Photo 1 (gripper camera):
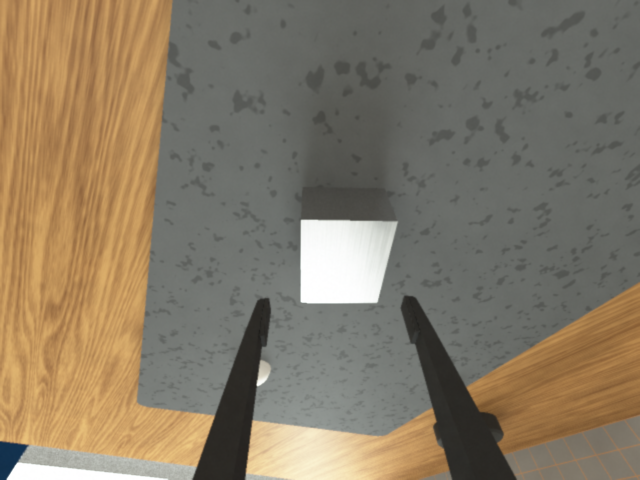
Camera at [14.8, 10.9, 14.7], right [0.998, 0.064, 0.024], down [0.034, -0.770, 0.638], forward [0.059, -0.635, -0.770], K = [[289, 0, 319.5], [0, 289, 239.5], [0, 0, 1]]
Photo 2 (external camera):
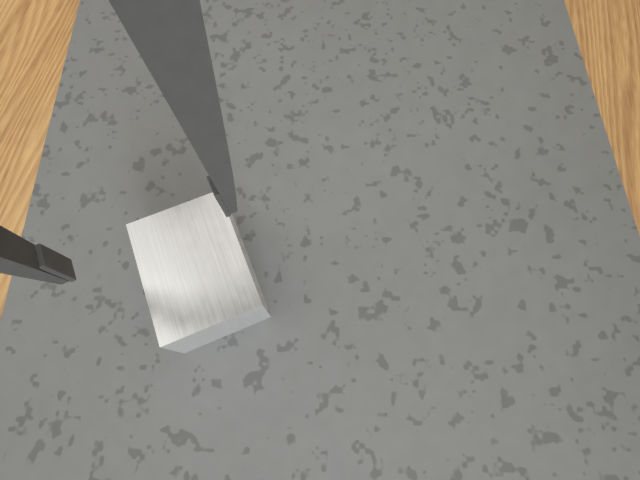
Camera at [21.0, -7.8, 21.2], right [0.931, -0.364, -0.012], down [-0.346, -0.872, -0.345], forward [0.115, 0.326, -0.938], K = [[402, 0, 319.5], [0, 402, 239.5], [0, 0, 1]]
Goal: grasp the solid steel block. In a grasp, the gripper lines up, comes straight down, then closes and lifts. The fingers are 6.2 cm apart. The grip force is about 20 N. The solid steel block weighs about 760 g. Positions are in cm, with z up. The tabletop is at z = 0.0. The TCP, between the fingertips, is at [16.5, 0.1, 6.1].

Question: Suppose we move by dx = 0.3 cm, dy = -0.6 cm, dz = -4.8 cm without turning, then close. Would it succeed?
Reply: Yes.
